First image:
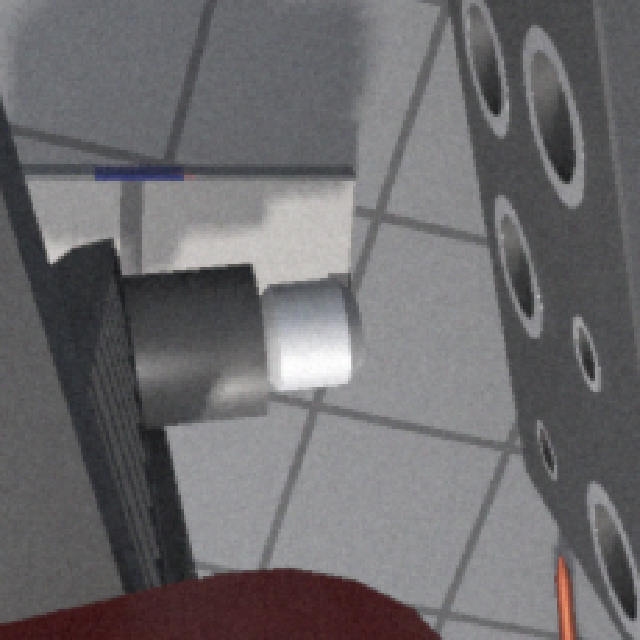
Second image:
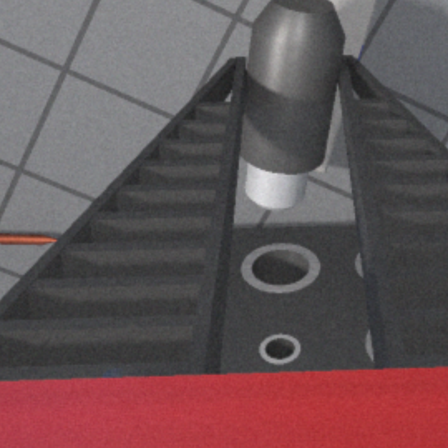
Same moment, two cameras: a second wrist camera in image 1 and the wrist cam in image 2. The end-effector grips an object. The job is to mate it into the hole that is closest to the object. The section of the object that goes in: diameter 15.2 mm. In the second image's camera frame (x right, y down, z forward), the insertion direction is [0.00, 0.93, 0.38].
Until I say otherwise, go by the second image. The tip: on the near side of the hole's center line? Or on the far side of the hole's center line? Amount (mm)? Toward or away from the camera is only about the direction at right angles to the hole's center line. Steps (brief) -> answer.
The second image: tip at [273, 198], hole at [280, 267]
The first image: tip at [356, 328], hole at [517, 266]
Let g be the gap along the axis, d the offset away from the second image's camera, and s the offset to the right in the second image
s ≈ -1.3 mm
In the second image it looks 16.8 mm out along the axis: 0.8 g + 0.6 d = 16.8
In the first image it looks 23.7 mm out along the axis: 0.98 g + 0.18 d - 0.07 s = 23.7
Solving: g = 25.1 mm, d = -5.5 mm
Answer: near side, 5.5 mm
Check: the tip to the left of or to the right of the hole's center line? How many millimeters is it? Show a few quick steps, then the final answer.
Tip at [273, 198], hole at [280, 267]
Gap along the axis ≈ 25.0 mm
Pushed straight in, it lands at [276, 279]
Its miss has a component of 4.8 px left
Scale that way ≈ 3.73 px/mm
Offset = 4.8 / 3.73 = 1.3 mm
Answer: left, 1.3 mm
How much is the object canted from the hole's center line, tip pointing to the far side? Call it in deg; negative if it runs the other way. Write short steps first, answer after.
If it were straight, the object would be seen about 58° from end-on
It's seen about 57° from end-on
Its tail end leans 58 - 57 = 1° to the near side, so its tip points to the far side
Answer: 1
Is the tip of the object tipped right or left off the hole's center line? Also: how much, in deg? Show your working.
Tip at [273, 198]
50 mm back along its center line: [301, 15]
If it were straight, that would be at [268, 12]
The difference has a component of 33.0 px right
At about 4.33 px/mm, that's 33.0 / 4.33 = 7.6 mm
Its tail end leans asin(7.6 / 50) = 9° that way, so its tip points left
Answer: left, 9°
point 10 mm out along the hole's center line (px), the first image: [449, 283]
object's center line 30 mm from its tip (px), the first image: [146, 350]
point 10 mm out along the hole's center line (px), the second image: [279, 236]
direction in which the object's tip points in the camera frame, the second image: [-0.15, 0.91, 0.38]
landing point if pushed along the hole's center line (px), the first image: [529, 287]
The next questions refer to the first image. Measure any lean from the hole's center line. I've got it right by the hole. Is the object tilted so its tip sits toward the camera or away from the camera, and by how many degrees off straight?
Tip away from the camera, 4°
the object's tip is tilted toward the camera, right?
no
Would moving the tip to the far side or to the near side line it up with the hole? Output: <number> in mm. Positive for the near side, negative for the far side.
-4.4
